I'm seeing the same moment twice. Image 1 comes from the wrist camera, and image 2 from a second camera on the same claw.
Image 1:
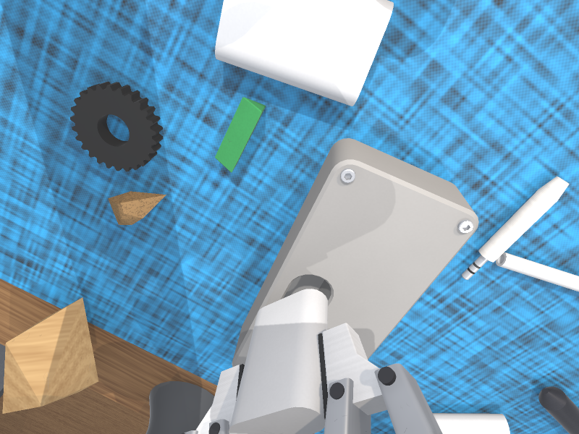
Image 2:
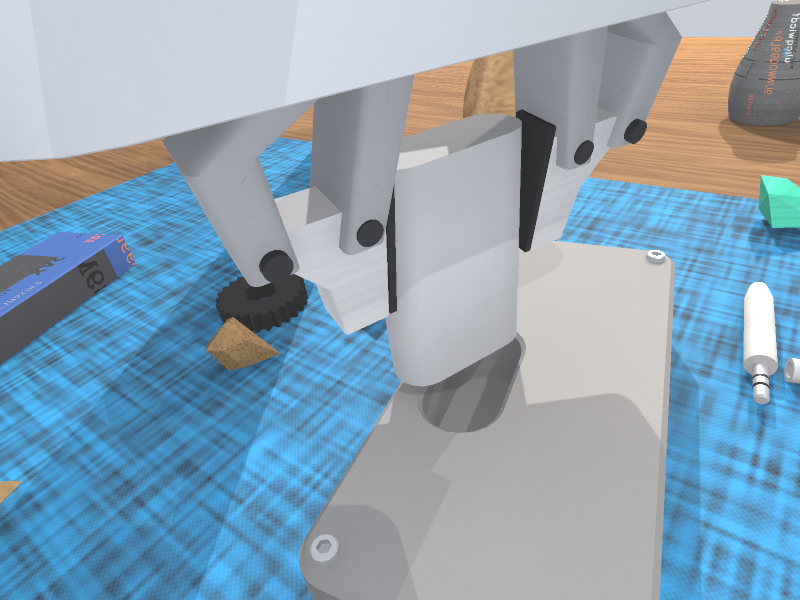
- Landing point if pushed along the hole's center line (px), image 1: (292, 301)
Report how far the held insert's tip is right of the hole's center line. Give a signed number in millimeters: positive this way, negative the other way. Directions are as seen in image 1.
-3.9
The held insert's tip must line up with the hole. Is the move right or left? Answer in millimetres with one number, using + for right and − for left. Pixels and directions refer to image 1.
+3.9
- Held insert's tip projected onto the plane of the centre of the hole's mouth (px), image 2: (457, 362)
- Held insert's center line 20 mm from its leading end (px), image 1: (286, 349)
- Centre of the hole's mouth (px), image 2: (473, 371)
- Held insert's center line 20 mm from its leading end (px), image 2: (451, 276)
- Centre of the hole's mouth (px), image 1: (301, 307)
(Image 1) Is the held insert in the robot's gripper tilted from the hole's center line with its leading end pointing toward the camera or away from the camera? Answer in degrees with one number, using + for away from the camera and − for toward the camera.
-1.2
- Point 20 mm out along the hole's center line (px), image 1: (297, 344)
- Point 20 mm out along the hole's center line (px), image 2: (471, 301)
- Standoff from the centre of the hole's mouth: 4.9 mm
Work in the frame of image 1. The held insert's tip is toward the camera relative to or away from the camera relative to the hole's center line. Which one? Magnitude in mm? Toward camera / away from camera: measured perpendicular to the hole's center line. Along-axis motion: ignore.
3.1 mm toward
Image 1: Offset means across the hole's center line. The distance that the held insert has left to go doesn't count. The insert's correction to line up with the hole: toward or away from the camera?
Away
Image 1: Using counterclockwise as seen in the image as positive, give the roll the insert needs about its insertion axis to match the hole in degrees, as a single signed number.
33.2
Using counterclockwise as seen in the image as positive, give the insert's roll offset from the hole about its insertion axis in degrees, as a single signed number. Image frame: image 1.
-33.2
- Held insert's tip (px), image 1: (291, 309)
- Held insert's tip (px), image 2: (456, 346)
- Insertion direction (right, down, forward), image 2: [0.11, 0.81, 0.58]
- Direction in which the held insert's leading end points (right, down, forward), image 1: [0.11, -0.52, 0.84]
